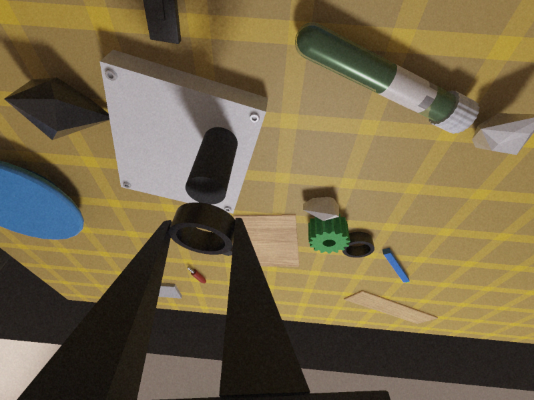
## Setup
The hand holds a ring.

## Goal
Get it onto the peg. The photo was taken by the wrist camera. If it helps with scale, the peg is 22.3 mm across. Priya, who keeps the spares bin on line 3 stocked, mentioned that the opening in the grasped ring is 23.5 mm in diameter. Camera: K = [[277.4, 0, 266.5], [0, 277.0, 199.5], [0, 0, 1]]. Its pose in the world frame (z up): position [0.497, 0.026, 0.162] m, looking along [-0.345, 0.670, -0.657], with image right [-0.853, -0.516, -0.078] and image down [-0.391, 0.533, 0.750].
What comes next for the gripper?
Swing the ring's tail end 5° toward the camera, pivoting on its leading end. Move the ring 4.8 mm left and 1.8 mm away from the camera. Then slide it straight on.
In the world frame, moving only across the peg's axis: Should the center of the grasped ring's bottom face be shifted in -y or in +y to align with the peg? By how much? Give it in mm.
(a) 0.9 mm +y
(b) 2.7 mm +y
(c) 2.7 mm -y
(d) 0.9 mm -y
b
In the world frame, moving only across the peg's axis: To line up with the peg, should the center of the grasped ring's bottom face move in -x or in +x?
+x
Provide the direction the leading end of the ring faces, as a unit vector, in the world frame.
[-0.01, -0.10, -1.00]
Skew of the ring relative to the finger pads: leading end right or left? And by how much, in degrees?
right, 10°
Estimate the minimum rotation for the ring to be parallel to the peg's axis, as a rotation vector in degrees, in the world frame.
[6, 0, 0]
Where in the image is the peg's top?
[205, 191]
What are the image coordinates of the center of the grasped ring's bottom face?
[206, 220]
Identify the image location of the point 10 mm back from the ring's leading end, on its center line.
[201, 237]
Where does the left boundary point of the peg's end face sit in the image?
[185, 185]
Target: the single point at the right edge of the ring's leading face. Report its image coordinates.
[236, 228]
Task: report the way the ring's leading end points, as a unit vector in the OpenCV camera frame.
[0.13, -0.80, 0.59]
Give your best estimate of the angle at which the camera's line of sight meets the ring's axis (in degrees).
61°
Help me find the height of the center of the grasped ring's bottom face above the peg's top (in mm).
19.5 mm
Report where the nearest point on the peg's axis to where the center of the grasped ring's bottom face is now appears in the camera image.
[196, 219]
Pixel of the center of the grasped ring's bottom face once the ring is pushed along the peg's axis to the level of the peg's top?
[214, 191]
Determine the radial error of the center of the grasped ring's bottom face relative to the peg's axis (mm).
5.1 mm
